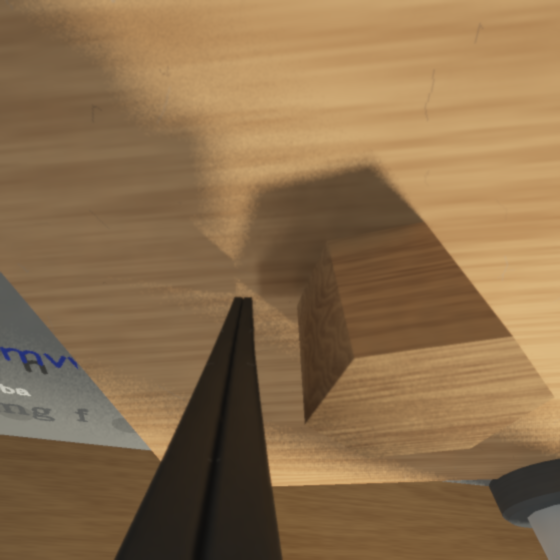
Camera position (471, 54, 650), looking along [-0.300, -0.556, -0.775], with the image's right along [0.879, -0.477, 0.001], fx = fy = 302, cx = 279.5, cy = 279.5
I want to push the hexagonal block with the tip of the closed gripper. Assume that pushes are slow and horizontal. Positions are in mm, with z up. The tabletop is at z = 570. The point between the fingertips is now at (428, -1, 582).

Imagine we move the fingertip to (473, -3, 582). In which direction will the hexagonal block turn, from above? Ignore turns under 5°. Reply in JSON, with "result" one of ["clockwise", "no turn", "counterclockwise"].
{"result": "clockwise"}
